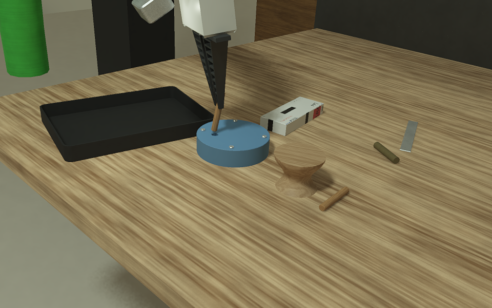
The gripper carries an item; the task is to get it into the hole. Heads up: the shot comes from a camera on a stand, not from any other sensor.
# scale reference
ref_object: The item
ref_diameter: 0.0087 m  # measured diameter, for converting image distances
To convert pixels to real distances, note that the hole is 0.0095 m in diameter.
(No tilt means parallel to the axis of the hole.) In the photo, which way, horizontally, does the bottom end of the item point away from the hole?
Left

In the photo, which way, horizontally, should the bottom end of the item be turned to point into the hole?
Right

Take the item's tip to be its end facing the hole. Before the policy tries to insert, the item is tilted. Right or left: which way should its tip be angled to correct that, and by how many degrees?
Right, 10 degrees
